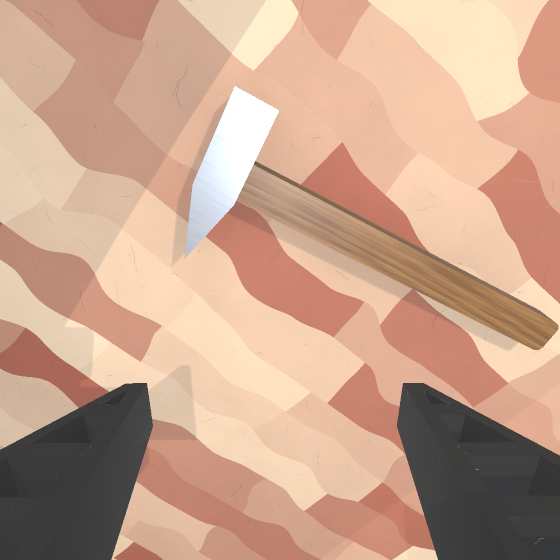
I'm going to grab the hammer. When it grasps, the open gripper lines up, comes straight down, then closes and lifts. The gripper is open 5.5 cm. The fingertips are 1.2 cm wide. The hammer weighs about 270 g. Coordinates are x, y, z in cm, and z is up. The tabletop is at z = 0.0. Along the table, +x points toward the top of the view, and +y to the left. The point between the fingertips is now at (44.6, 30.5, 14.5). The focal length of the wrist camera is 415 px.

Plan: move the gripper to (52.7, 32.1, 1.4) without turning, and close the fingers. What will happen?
The fingers miss it, and close on air.

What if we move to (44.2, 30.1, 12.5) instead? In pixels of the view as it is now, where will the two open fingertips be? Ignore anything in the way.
(188, 367) and (393, 367)

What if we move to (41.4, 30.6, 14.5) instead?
(164, 509) and (383, 508)

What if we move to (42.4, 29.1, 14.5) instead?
(220, 480) and (448, 479)
